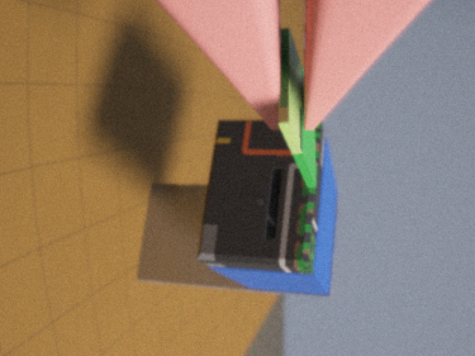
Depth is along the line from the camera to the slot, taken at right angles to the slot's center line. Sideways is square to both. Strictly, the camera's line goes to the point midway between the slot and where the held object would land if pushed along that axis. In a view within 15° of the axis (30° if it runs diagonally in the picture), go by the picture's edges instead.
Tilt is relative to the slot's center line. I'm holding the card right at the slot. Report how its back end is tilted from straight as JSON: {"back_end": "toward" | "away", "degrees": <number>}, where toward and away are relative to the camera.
{"back_end": "away", "degrees": 4}
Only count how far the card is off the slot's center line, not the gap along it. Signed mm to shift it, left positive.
17.0 mm
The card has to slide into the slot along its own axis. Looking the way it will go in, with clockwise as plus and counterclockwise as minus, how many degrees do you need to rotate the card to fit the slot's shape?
+7°
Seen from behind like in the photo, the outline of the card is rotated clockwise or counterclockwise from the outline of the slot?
counterclockwise
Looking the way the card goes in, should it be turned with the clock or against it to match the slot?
With it
